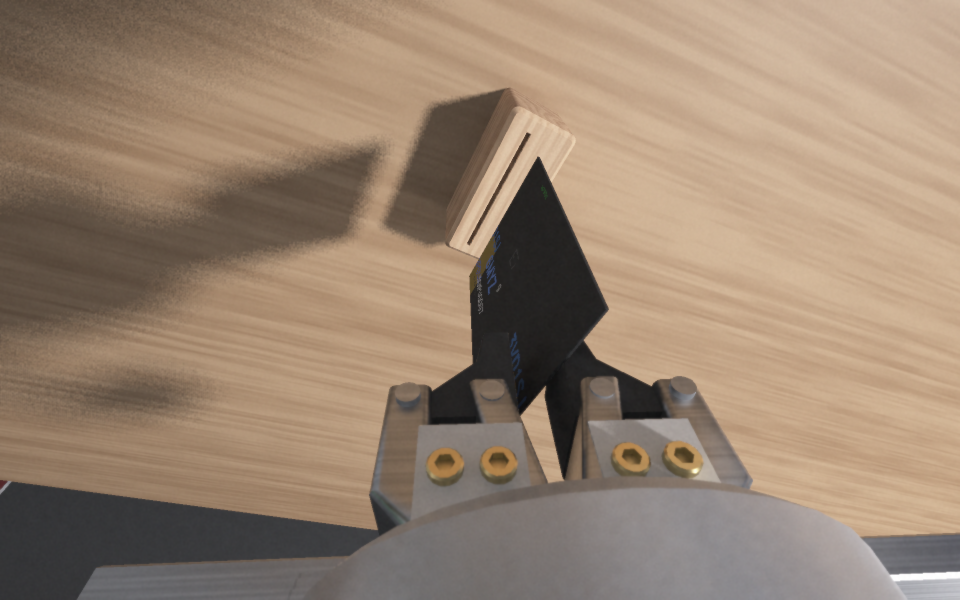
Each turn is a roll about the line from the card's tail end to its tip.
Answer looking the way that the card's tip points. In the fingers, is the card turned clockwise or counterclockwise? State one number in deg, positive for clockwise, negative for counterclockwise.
+26
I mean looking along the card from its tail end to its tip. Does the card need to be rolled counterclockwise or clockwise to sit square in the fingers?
counterclockwise
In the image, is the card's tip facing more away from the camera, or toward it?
away
